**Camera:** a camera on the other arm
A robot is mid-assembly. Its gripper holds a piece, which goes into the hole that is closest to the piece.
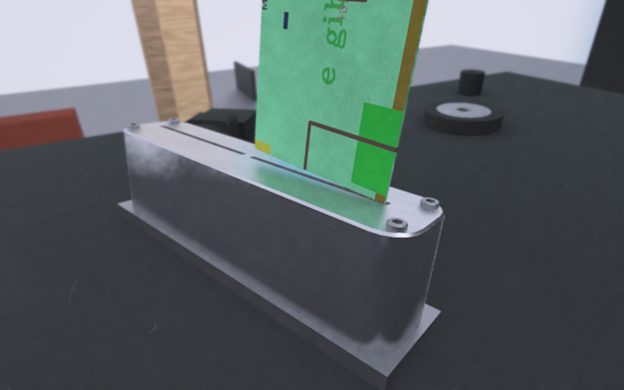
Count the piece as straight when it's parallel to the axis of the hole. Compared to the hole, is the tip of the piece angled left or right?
Left.
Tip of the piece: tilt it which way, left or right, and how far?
2° to the right
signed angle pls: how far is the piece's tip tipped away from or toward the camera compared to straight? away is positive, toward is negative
+2°
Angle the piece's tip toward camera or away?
toward
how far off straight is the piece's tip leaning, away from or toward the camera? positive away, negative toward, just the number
+2°
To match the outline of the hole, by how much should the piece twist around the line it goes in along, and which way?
Anticlockwise, 2°.
